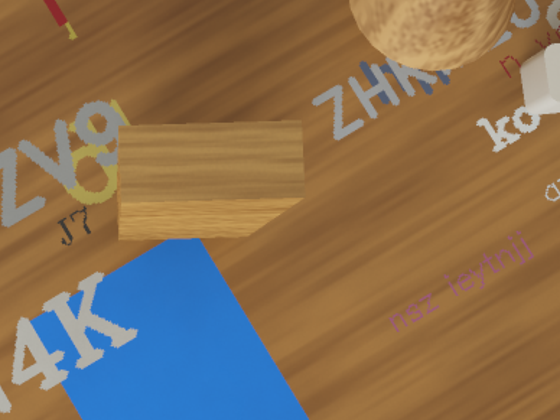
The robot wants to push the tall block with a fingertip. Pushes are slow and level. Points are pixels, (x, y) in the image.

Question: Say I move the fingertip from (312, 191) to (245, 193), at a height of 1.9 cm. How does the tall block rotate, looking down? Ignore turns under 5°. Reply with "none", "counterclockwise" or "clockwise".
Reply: none
